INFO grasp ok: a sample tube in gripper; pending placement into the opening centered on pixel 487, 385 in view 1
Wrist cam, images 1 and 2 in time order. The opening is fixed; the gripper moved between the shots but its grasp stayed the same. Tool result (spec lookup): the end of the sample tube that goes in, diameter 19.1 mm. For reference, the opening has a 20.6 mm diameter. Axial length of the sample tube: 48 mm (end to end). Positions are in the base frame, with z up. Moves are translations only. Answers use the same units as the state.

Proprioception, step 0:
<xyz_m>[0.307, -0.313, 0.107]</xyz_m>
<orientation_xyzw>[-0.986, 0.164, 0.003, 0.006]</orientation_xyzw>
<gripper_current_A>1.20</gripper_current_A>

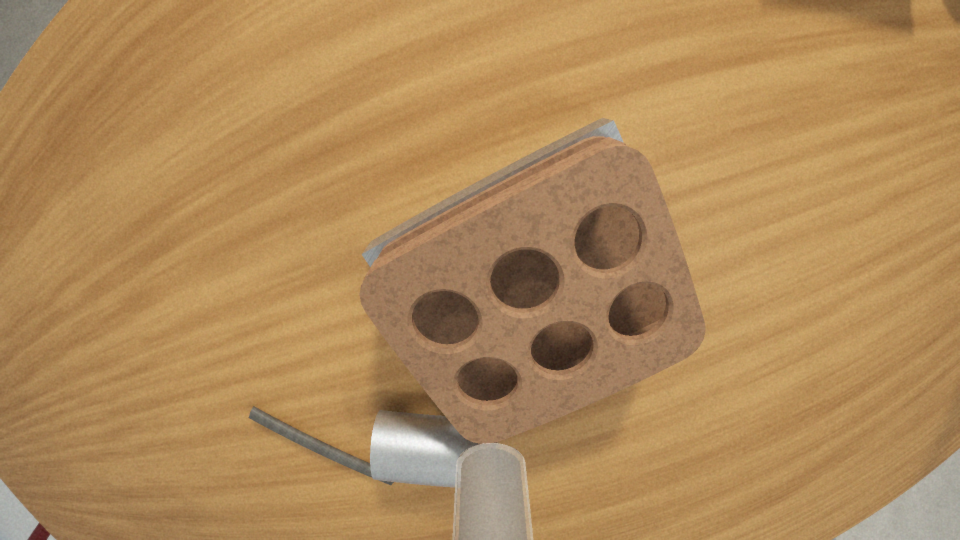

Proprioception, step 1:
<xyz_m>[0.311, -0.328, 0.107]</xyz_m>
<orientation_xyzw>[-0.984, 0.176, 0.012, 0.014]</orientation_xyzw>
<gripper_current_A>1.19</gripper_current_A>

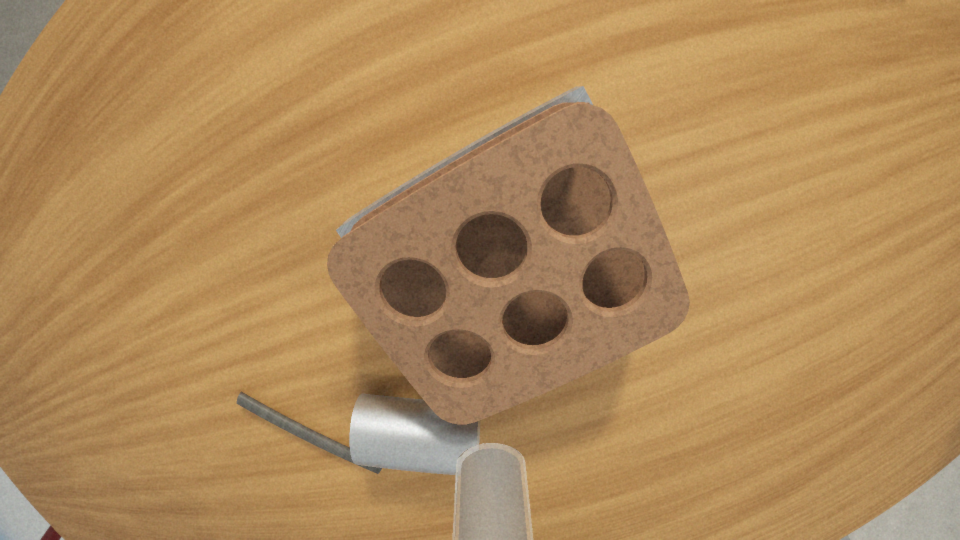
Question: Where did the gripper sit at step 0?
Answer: [0.307, -0.313, 0.107]
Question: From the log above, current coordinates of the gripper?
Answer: [0.311, -0.328, 0.107]
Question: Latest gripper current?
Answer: 1.19 A
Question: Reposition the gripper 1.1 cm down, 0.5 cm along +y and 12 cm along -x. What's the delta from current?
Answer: [-0.120, 0.005, -0.011]
